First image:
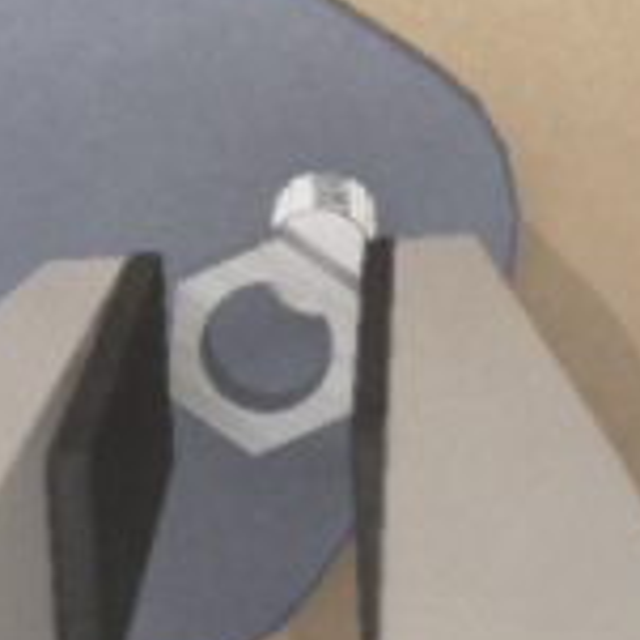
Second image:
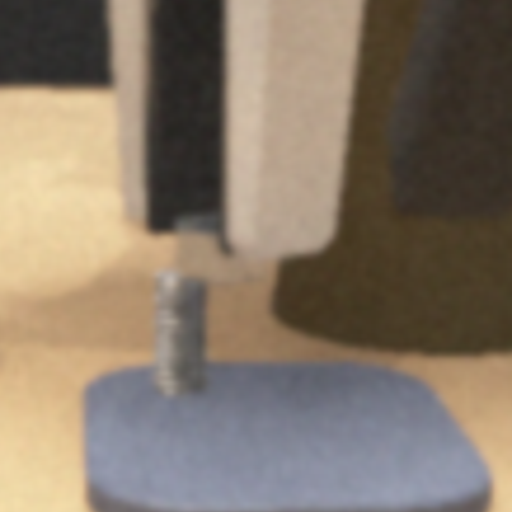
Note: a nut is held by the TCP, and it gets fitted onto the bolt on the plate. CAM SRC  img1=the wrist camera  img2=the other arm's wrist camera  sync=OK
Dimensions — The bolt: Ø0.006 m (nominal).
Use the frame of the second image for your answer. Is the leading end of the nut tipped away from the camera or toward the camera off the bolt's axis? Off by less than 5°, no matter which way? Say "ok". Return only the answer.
ok
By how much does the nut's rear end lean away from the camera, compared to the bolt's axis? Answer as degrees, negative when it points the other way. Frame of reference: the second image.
-1
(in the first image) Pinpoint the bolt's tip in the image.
[318, 262]
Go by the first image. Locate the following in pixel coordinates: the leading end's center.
[274, 328]
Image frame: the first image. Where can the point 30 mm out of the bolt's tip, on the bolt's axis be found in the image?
[300, 379]
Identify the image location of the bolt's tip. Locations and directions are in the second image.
[181, 274]
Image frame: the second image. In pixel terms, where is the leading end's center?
[219, 272]
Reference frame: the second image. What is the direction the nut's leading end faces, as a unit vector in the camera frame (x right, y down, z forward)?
[-0.04, 0.98, 0.18]
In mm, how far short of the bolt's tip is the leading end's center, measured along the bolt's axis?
0.3 mm
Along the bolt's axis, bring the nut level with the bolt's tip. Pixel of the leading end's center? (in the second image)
[219, 275]
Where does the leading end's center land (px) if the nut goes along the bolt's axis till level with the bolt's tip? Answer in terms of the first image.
[274, 326]
